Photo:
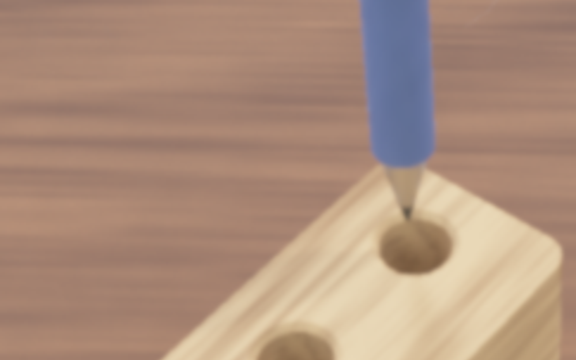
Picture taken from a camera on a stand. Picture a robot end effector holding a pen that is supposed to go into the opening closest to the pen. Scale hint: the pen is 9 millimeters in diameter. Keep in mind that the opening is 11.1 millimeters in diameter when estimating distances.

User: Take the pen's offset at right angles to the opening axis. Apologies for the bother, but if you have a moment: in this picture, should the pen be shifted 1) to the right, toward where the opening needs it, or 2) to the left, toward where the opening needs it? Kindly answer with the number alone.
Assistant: 1

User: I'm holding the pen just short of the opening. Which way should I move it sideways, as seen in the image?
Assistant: Right.
